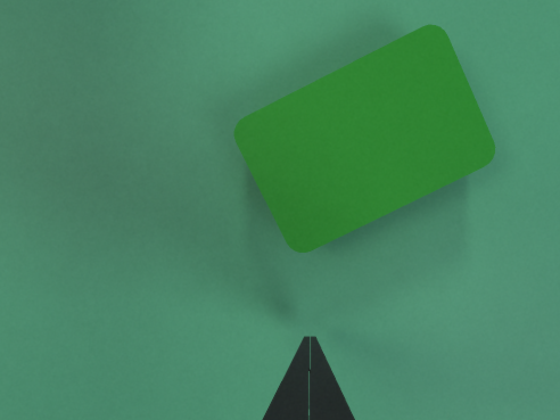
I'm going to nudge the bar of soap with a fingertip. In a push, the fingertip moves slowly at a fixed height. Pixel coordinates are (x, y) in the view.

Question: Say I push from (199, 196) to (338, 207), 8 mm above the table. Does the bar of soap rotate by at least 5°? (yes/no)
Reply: yes
